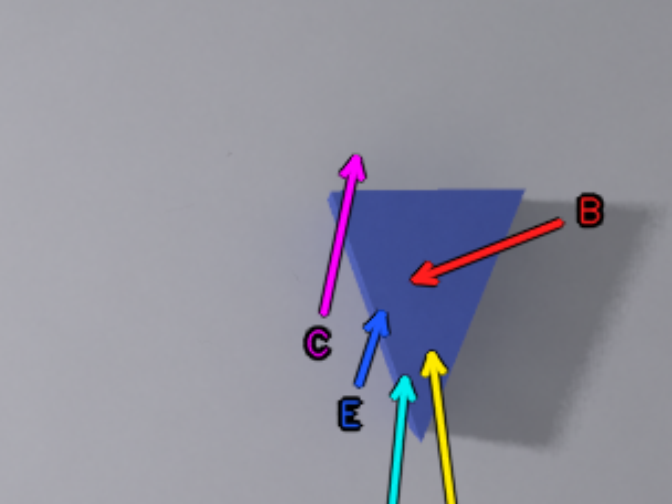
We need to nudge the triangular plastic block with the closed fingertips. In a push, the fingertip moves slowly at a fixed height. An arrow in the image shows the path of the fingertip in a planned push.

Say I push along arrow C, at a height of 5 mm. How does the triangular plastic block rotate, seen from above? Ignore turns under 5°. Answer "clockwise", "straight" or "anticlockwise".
clockwise
